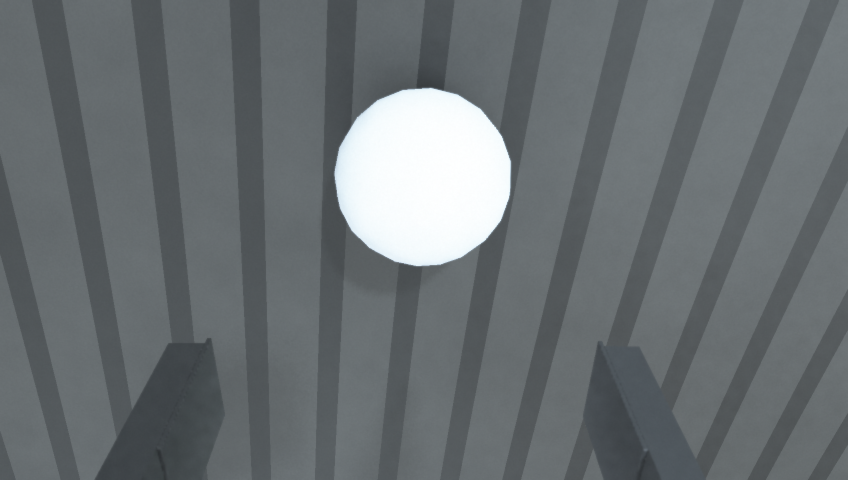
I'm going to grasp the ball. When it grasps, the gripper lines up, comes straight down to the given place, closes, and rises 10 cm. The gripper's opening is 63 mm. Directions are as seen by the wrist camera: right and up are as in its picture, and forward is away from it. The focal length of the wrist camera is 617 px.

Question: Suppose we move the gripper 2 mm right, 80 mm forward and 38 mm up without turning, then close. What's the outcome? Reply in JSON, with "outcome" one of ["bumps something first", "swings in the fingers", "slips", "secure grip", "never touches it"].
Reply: {"outcome": "secure grip"}

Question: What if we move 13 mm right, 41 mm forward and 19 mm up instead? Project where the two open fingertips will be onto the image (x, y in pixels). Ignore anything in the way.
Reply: (330, 258) and (597, 261)

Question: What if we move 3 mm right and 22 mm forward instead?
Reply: (271, 353) and (577, 355)

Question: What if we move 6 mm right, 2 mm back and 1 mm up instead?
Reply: (248, 372) and (626, 374)

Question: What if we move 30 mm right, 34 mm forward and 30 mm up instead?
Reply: (404, 208) and (683, 212)

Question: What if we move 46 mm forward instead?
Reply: (282, 335) and (539, 337)

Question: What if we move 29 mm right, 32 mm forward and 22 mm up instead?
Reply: (400, 246) and (682, 249)

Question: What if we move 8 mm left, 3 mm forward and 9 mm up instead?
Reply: (179, 324) and (541, 327)
